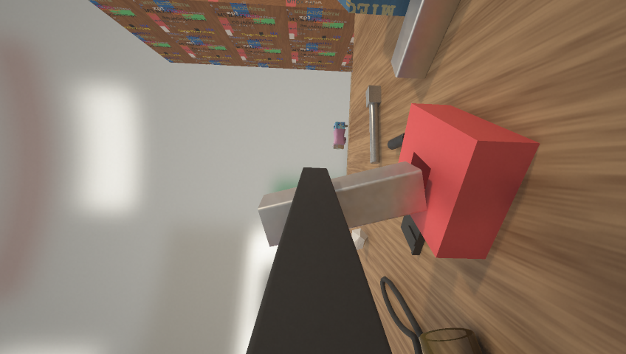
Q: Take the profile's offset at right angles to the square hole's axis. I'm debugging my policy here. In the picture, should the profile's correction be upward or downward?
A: Upward
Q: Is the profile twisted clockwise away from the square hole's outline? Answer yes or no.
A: No
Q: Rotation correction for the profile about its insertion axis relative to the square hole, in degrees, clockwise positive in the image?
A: +11.9
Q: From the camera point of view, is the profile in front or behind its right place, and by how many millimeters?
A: In front, 5 mm
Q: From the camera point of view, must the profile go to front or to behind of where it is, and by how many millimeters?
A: To behind, 5 mm
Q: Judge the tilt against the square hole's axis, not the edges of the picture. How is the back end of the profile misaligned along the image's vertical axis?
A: Tilted down
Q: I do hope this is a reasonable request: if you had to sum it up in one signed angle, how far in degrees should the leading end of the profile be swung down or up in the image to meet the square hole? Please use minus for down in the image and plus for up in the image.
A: -15.5°
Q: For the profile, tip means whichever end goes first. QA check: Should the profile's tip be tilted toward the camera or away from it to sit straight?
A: The tip should be tilted 4.0° away from the camera.
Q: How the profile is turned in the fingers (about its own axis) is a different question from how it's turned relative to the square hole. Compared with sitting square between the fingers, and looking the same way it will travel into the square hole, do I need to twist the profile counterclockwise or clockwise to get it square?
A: clockwise
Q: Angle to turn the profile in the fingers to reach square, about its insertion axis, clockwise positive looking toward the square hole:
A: +12.5°
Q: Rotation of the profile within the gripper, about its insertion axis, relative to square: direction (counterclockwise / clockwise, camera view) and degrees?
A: counterclockwise, 12.5°
